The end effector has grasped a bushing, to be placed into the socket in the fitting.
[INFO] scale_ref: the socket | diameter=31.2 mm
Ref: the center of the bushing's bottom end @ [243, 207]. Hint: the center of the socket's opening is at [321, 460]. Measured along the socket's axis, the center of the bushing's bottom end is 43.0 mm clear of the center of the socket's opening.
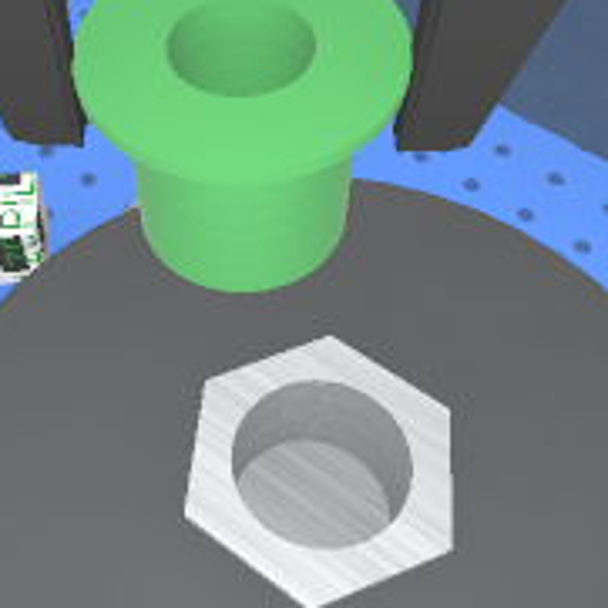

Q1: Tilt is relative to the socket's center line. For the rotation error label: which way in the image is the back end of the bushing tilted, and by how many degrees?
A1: Left, 2°
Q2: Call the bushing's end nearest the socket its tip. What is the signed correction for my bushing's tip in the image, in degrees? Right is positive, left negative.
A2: -2°
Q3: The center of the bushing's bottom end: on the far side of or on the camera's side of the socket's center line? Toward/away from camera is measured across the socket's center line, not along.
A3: far side
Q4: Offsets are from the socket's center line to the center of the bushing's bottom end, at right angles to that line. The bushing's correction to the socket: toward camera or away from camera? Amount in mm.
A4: Toward camera, 18.8 mm.
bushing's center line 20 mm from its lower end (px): [241, 108]
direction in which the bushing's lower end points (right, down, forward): [0.04, 0.57, 0.82]
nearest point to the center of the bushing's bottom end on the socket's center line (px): [350, 328]
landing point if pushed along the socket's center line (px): [238, 355]
